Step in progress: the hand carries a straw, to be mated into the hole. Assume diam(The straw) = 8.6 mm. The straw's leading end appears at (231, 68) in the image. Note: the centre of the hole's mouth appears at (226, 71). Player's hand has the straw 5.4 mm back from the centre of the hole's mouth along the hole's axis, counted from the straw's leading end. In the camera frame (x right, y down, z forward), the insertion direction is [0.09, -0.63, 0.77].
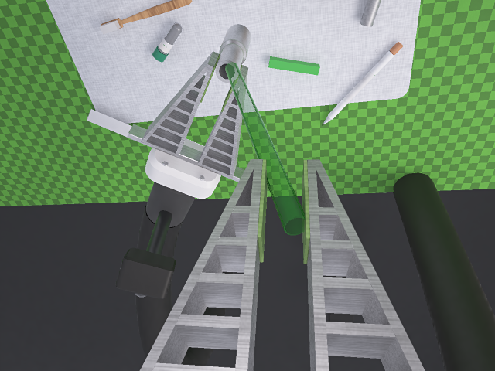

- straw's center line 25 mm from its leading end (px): (237, 83)
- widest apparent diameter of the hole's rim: 16 px
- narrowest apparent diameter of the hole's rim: 15 px
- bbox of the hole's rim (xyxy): [218, 63, 234, 79]
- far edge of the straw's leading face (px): (229, 74)
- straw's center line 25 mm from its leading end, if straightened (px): (226, 84)
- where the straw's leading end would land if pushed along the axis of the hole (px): (232, 65)

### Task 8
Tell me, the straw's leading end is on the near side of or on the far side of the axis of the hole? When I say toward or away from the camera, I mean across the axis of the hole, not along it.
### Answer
near side

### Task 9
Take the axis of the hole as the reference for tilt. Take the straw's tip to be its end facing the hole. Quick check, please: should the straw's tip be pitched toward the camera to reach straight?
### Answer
Yes

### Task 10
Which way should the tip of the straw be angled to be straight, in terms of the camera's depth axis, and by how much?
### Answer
Toward the camera, 6°

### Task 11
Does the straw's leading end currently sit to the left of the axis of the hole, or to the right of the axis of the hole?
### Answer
right

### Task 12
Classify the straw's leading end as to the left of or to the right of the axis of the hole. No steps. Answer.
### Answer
right

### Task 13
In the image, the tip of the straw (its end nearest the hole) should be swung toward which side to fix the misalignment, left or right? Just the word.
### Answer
right

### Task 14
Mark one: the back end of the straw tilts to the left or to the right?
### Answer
right
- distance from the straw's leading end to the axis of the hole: 5.9 mm
